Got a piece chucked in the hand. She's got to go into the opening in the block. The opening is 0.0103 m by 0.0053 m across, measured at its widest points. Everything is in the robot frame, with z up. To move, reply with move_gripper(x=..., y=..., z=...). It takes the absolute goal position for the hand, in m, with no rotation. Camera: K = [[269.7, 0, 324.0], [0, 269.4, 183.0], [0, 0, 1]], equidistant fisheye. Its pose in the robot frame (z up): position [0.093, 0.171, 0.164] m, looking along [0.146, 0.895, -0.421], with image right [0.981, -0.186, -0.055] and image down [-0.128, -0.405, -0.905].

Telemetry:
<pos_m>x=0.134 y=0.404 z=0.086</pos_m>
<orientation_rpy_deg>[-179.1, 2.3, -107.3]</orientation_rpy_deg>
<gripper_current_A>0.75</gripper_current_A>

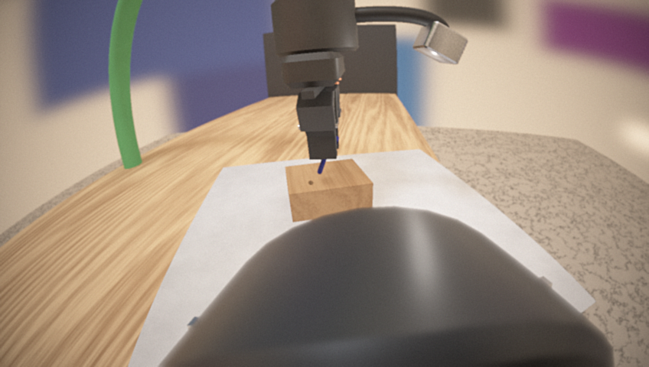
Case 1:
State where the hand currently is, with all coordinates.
x=0.134 y=0.404 z=0.086

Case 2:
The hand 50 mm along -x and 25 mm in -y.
move_gripper(x=0.084, y=0.379, z=0.086)

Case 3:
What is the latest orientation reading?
[-179.1, 2.3, -107.3]
